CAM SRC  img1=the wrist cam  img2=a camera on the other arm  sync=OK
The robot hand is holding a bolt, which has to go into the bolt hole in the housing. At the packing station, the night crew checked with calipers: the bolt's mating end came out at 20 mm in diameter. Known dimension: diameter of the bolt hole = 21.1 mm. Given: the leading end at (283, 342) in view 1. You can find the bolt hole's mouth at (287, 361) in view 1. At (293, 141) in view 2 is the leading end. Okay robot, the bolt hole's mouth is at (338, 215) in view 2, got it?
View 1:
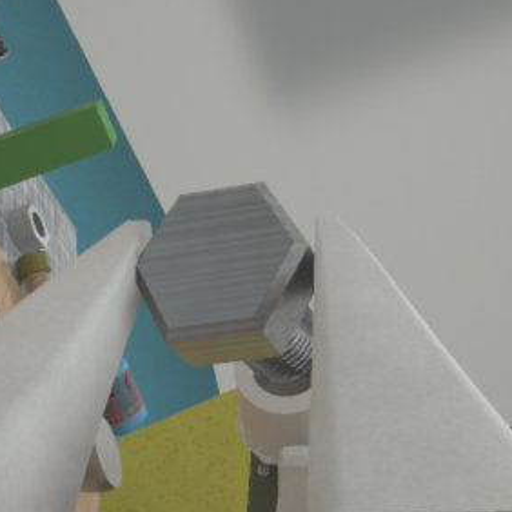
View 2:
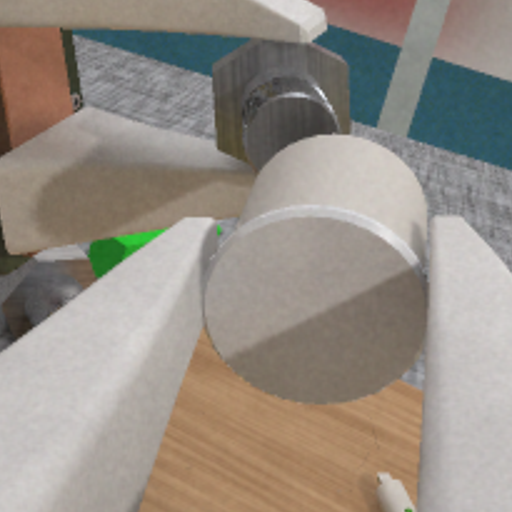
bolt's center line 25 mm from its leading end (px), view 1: (254, 304)
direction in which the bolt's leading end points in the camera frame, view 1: [0.20, 0.60, 0.78]
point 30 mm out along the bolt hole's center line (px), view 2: (355, 140)
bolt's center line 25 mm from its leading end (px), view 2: (285, 115)
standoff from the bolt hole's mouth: 28 mm
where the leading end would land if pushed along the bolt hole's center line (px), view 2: (267, 211)
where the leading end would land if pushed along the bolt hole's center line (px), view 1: (289, 401)

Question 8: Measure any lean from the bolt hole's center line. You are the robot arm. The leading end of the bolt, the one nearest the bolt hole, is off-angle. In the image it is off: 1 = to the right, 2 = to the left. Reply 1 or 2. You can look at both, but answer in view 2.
1

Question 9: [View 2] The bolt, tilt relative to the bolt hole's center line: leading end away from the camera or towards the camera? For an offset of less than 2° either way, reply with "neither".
towards

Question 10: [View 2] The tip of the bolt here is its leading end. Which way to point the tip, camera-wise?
Away from the camera.

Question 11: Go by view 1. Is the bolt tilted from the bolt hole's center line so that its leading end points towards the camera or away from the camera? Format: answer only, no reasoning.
away
